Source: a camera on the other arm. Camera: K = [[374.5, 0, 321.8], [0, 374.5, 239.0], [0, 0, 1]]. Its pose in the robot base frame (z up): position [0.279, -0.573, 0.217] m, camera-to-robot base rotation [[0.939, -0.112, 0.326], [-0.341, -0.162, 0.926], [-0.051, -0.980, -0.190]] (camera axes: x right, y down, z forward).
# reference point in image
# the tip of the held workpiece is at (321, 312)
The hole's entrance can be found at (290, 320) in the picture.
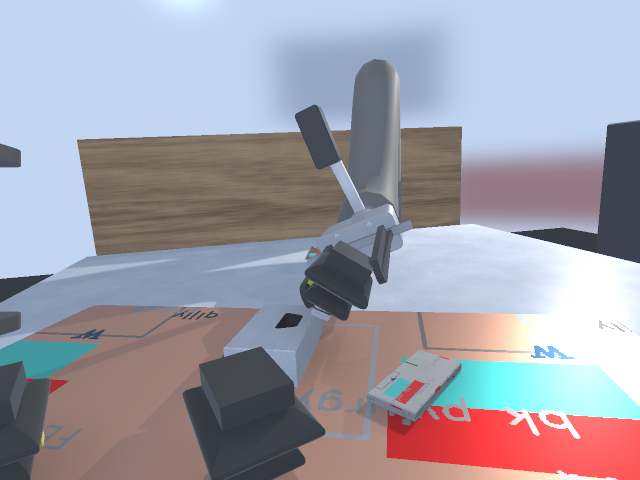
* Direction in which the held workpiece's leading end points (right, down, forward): [-0.47, 0.86, 0.22]
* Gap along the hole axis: 6.3 mm
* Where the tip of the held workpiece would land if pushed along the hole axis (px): (322, 320)
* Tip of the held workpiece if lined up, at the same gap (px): (289, 312)
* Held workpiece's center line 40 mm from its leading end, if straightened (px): (318, 257)
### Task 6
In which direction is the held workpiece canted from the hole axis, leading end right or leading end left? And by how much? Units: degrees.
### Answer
Left, 30 deg
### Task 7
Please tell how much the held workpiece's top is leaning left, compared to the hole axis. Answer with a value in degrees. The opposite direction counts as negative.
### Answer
-30
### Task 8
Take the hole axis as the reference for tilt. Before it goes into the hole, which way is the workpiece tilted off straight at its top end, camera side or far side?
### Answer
Camera side
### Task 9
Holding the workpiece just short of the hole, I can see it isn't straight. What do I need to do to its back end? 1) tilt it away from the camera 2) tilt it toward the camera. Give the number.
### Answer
1
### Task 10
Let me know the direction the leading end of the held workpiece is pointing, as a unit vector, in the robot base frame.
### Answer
[-0.46, 0.22, -0.86]
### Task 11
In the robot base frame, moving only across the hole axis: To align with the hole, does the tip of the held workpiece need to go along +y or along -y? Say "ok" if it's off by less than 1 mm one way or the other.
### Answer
+y
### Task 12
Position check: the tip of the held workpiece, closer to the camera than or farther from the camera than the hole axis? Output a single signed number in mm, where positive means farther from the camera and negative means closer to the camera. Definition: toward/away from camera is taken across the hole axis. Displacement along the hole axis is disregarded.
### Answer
-4.7
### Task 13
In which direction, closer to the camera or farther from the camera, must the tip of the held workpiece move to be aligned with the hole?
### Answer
Farther
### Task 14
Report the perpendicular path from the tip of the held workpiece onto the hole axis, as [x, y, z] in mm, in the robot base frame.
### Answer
[-20.6, 10.8, 0.0]
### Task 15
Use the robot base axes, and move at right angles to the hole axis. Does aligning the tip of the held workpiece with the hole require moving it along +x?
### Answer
No
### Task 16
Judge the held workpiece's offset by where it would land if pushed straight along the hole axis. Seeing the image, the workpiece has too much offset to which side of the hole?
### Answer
The right
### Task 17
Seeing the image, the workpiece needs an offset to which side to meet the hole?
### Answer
The left
